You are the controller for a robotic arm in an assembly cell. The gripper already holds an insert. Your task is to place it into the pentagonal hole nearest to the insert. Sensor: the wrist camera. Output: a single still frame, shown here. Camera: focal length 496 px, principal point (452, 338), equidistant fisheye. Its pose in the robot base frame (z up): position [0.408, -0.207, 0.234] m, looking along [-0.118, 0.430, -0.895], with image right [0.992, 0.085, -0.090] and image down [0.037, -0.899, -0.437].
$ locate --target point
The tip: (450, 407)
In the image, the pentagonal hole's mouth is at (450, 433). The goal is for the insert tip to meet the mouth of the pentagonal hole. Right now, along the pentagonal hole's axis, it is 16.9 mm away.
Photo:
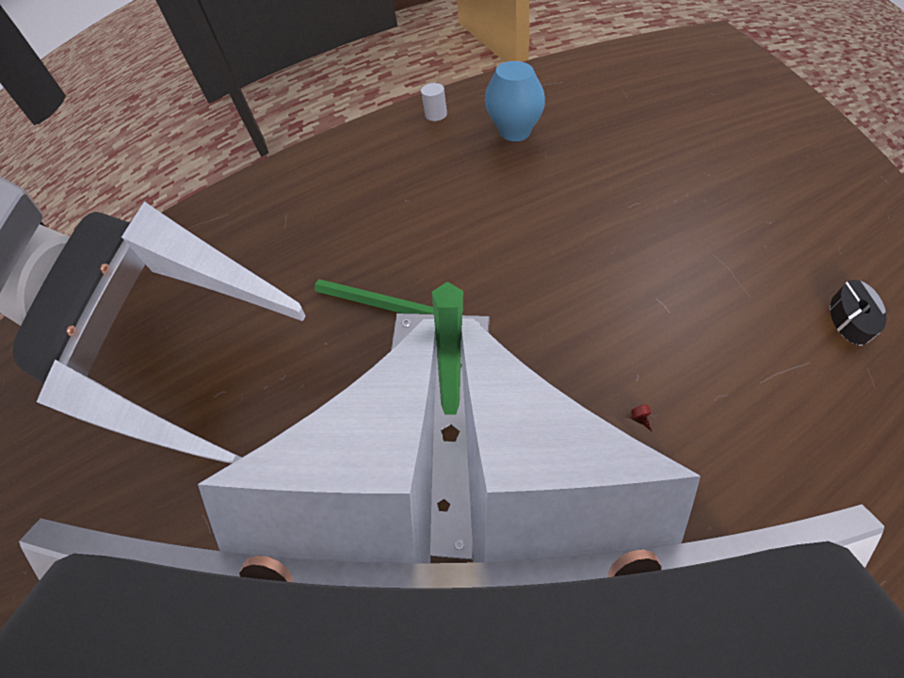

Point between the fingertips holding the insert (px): (448, 336)
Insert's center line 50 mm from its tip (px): (449, 355)
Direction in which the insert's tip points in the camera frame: [0.00, 0.43, 0.90]
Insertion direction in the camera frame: [0.09, 0.44, 0.89]
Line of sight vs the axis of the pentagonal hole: 16°
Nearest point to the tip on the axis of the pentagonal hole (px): (445, 422)
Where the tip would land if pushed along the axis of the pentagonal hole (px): (454, 419)
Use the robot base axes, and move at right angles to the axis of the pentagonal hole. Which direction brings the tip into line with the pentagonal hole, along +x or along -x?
-x
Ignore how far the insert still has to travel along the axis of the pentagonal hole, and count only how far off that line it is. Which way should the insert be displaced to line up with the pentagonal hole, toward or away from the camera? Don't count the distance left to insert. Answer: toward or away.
toward
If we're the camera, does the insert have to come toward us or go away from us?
toward us
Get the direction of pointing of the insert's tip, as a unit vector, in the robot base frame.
[-0.09, 0.00, -1.00]
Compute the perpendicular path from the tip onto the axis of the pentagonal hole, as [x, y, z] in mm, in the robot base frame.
[-1.1, -6.1, 0.0]
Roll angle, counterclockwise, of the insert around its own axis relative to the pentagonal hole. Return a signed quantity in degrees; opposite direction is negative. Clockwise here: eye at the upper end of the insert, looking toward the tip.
6
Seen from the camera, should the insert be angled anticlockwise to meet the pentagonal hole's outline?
No
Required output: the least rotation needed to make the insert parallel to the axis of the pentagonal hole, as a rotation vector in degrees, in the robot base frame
[0, -5, 0]
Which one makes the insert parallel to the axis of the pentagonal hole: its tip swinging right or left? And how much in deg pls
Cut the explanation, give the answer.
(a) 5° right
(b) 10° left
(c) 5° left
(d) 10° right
a
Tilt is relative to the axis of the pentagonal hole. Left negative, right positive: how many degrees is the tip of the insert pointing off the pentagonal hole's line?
-5°
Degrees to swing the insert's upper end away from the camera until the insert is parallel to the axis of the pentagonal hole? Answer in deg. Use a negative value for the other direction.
2
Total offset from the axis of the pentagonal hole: 6 mm
